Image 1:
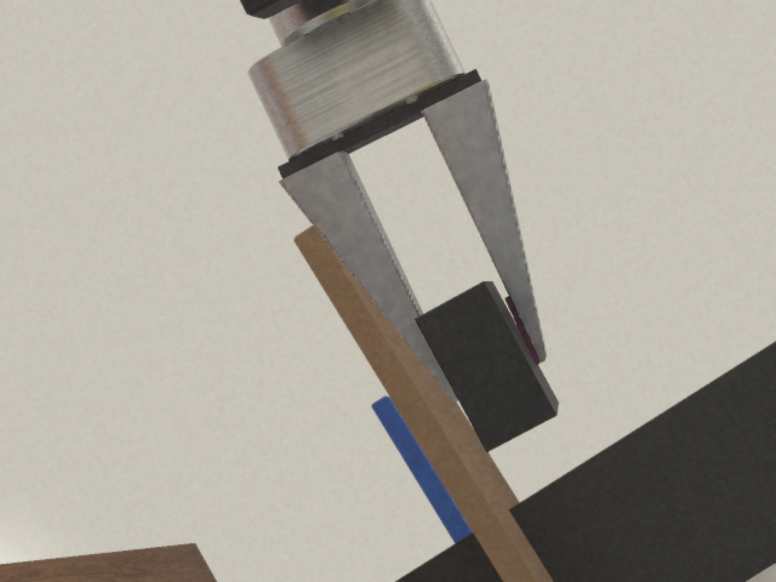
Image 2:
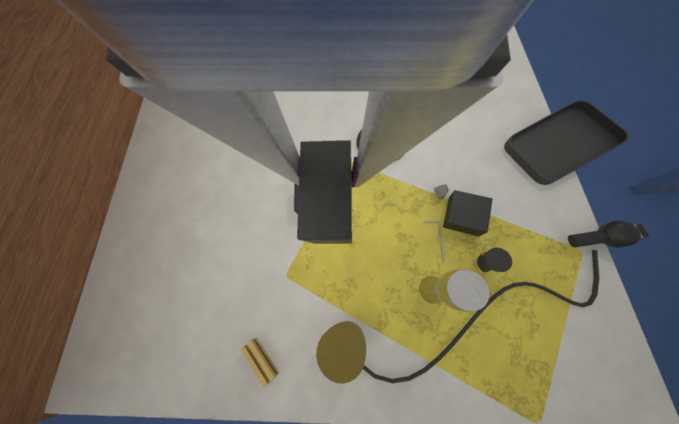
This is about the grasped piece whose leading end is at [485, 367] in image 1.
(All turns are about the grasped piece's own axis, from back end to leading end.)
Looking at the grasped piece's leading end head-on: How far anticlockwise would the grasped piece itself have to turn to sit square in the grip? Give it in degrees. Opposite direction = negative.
-3
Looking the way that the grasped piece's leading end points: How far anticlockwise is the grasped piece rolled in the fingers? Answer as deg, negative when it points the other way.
-3
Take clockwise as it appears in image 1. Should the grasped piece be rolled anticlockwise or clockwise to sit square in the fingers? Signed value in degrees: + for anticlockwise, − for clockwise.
-3
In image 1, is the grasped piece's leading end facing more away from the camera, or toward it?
toward
